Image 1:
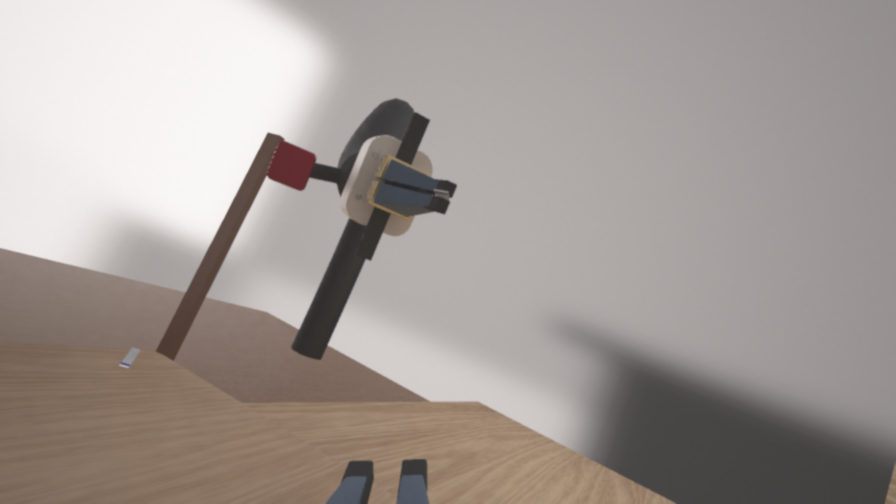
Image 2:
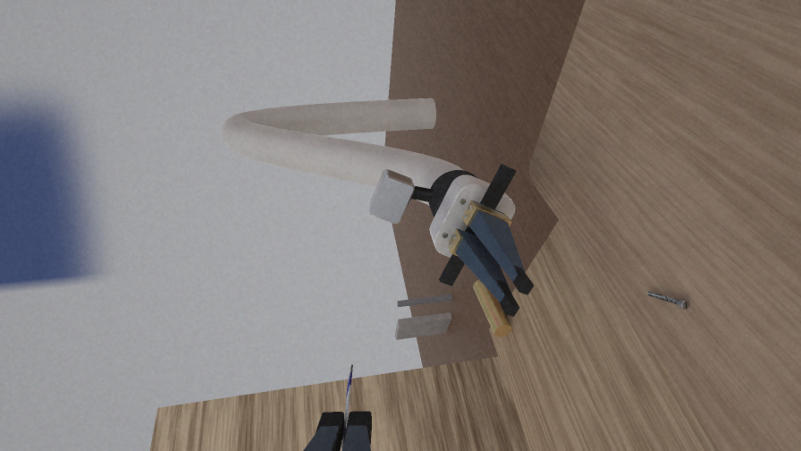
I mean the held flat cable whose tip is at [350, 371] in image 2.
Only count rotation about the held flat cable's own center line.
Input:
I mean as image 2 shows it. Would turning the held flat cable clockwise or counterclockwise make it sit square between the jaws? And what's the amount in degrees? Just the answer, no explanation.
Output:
13.3 deg counterclockwise
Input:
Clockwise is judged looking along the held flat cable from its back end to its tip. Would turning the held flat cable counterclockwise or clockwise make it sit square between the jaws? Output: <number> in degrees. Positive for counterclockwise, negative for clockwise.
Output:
13.3
